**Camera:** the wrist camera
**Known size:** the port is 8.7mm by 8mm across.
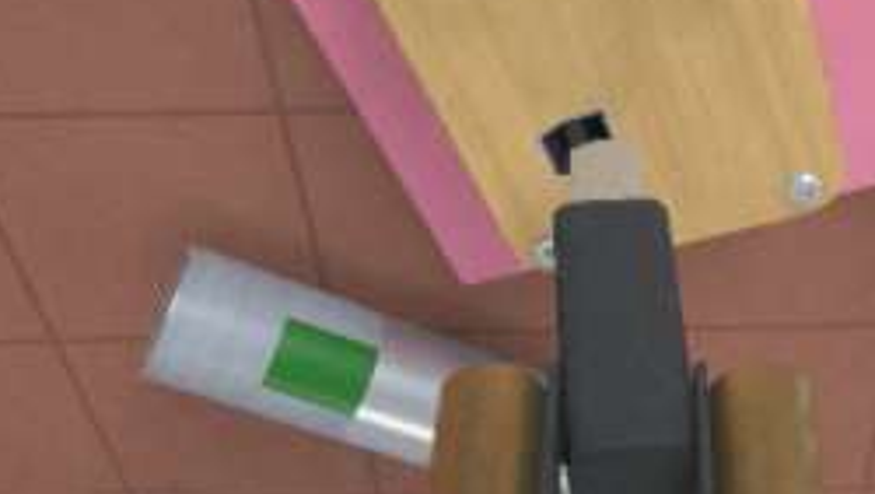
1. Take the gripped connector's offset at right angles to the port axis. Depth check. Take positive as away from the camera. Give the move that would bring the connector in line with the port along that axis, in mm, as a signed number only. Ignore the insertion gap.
+5
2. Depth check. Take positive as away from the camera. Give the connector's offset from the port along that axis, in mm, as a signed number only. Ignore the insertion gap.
-5
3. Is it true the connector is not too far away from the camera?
Yes
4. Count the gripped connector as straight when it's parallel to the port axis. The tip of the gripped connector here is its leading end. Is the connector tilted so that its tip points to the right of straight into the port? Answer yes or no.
no
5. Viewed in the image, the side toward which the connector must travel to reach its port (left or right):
Left
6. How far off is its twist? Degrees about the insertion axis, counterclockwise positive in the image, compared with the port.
-18
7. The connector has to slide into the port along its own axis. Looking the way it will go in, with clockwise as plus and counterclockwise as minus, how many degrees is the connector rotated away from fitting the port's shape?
+18°
